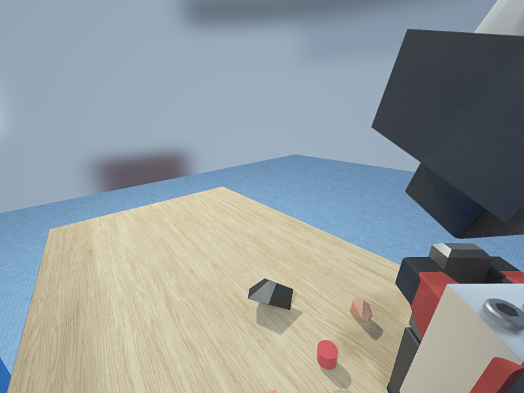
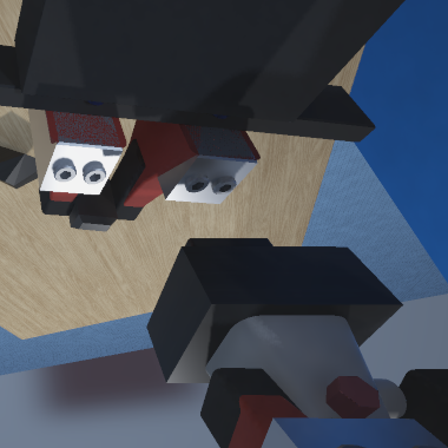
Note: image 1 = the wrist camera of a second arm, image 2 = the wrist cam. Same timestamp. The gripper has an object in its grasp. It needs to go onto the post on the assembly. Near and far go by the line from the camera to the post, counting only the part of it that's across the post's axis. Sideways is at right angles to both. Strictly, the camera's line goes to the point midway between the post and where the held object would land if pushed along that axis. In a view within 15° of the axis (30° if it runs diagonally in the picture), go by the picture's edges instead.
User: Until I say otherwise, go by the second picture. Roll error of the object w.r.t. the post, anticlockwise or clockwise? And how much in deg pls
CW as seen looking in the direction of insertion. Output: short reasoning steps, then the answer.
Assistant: Across its leading end, its midline runs from (178, 258) to (256, 258)
Matched to the post, that would run from (181, 253) to (252, 263)
So it's rolled about 10° anticlockwise
Final answer: anticlockwise, 10 degrees
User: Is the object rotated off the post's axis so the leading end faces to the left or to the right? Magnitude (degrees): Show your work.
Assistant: Leading end at (217, 258)
30 mm back along its center line: (272, 349)
If it were straight, that would be at (254, 365)
The difference has a component of 16.8 px to the right
At about 4.97 px/mm, that's 16.8 / 4.97 = 3.4 mm
Its tail end leans asin(3.4 / 30) = 7° that way, so its leading end points to the left
Final answer: left, 7 degrees
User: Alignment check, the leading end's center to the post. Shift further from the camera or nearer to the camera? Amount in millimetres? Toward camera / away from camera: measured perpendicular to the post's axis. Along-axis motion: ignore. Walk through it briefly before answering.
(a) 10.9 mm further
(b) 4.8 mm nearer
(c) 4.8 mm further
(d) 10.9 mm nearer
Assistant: The second picture: leading end at (217, 258), post at (94, 227)
The first picture: leading end at (470, 210), post at (462, 246)
Let g be the gap along the axis, d the offset away from the second picture's camera, and s the offset to the right in the second picture
s ≈ 31.8 mm
In the second picture it looks 14.7 mm out along the axis: 0.85 g + 0.53 d - 0.07 s = 14.7
In the first picture it looks -0.7 mm across the axis (right is positive): -0.98 d - 0.17 s = -0.7
Solving: g = 22.9 mm, d = -4.8 mm
Final answer: c
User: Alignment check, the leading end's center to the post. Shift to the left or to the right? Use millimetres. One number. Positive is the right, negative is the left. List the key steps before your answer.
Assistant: Leading end at (217, 258), post at (94, 227)
Gap along the axis ≈ 22.9 mm
Pushed straight on, it lands at (195, 193)
Its miss has a component of 105.9 px to the right
Scale that way ≈ 3.33 px/mm
Offset = 105.9 / 3.33 = 31.8 mm
Final answer: -31.8
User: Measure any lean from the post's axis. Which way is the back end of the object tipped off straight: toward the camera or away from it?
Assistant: The back end is tipped toward the camera.
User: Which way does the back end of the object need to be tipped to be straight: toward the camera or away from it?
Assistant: The back end needs to be tipped away from the camera.
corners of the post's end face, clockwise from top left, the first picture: (442, 242), (473, 243), (483, 249), (451, 249)
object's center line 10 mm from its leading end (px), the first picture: (503, 169)
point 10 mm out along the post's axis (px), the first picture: (471, 219)
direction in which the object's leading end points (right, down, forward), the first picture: [-0.06, 0.80, 0.60]
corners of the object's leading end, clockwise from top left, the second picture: (188, 237), (269, 237), (244, 277), (170, 277)
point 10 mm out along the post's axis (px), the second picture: (99, 252)
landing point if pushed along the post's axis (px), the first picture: (441, 295)
